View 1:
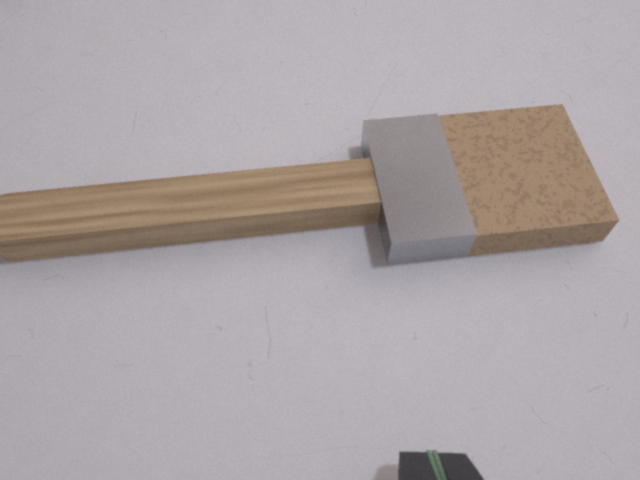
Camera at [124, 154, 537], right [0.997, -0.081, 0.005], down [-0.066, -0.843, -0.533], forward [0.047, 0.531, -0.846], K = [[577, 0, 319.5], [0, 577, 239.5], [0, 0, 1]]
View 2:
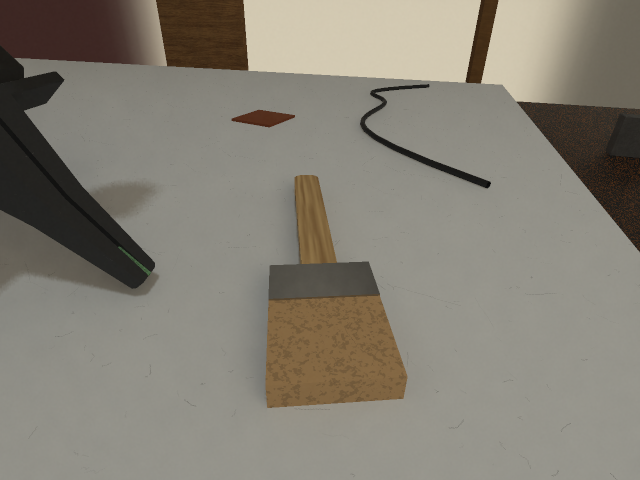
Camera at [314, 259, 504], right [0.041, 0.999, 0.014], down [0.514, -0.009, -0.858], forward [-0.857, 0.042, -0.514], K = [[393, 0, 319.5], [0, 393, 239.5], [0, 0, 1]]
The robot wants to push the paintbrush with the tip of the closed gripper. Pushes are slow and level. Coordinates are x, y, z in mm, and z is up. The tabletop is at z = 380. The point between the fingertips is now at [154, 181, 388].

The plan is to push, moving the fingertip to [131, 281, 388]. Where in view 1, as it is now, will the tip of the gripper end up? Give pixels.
[309, 158]

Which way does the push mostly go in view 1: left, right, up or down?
up

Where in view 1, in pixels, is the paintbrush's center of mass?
[364, 191]

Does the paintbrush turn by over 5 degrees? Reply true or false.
true

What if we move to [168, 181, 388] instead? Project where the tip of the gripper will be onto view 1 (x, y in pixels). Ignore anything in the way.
[487, 457]
